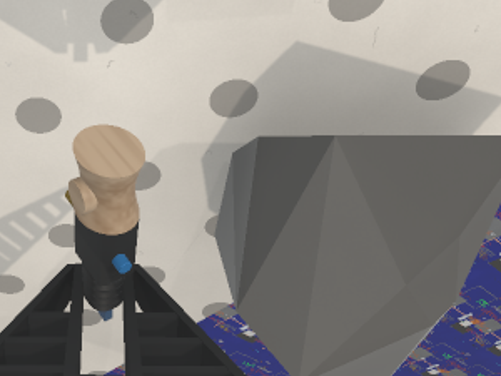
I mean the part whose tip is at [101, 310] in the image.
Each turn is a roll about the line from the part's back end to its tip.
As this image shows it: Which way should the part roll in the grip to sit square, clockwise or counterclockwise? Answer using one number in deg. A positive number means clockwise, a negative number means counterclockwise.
30

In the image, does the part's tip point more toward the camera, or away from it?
away

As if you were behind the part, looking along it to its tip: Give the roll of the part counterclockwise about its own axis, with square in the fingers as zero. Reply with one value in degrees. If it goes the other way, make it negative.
30

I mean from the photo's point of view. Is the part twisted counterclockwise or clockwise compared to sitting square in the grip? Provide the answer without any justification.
counterclockwise
